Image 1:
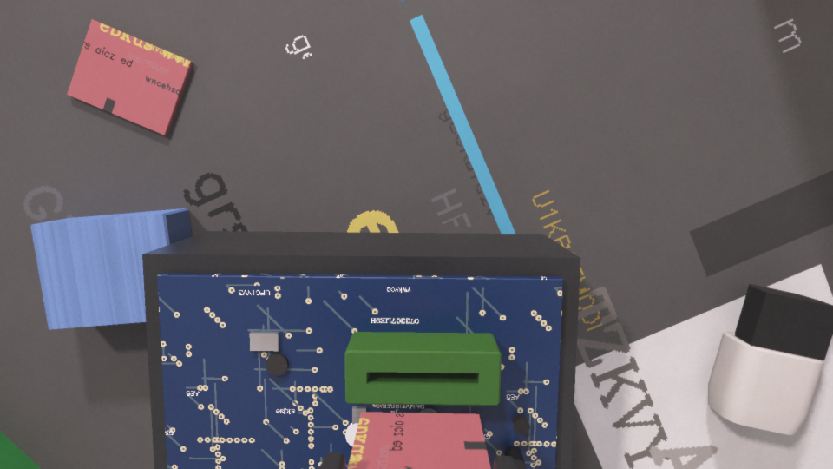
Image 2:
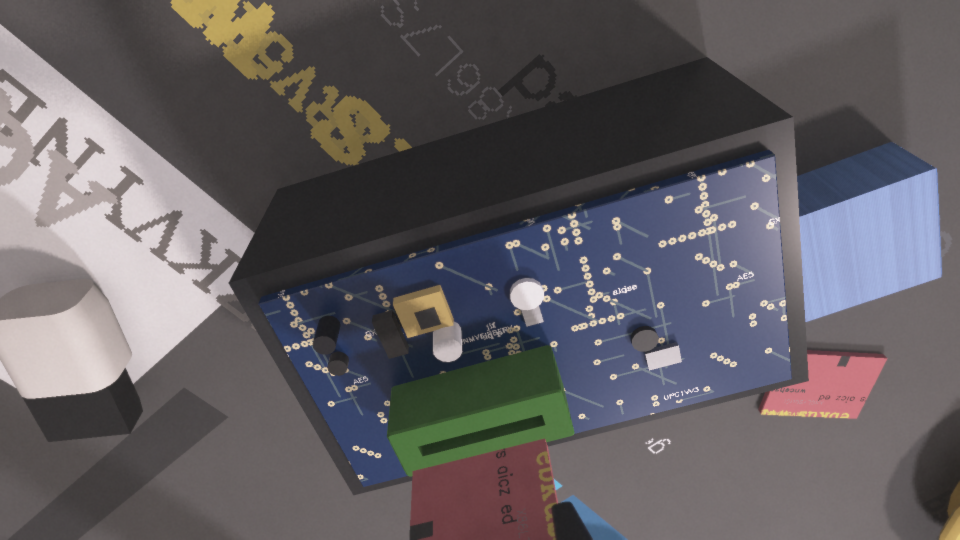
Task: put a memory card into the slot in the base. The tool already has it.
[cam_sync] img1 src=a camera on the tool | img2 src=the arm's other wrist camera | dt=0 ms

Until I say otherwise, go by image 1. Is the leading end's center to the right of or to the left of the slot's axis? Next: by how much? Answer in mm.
Left, 0.6 mm
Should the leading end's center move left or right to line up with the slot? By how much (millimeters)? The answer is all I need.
Right, 0.6 mm
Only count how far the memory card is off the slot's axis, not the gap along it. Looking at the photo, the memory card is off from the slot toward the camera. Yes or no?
No
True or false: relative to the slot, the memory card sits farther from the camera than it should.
True
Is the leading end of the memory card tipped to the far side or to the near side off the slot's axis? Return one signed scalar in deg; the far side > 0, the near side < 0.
0
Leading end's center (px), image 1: (419, 417)
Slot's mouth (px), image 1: (422, 378)
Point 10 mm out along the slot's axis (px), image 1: (422, 397)
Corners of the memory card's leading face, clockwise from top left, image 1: (361, 411), (478, 413), (478, 423), (361, 421)
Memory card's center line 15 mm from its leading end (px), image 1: (419, 454)
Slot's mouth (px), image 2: (481, 435)
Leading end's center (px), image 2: (479, 458)
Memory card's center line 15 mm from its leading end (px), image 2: (484, 530)
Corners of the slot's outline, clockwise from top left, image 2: (417, 446), (542, 414), (545, 425), (422, 456)
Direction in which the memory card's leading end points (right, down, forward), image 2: [-0.05, -0.51, 0.86]
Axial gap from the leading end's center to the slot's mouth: 9.8 mm
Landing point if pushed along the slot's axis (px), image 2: (477, 419)
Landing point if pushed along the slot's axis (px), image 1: (420, 397)
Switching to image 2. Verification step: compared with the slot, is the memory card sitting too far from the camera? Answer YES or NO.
NO
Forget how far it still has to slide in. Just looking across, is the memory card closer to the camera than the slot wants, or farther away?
closer
